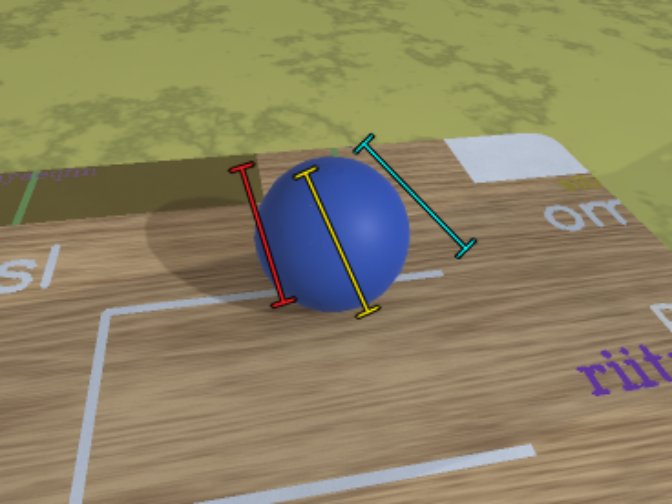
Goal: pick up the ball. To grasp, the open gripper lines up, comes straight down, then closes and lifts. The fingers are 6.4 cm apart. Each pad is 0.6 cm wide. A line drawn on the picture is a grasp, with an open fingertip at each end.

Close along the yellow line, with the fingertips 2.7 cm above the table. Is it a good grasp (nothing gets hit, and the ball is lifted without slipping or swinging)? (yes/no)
yes
